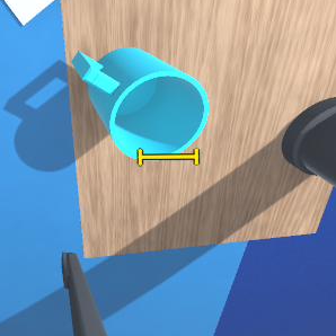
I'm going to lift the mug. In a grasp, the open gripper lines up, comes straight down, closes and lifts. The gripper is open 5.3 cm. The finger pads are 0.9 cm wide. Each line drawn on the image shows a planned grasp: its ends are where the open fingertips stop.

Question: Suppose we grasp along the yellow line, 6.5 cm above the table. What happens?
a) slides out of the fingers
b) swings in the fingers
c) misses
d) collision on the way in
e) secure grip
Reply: c
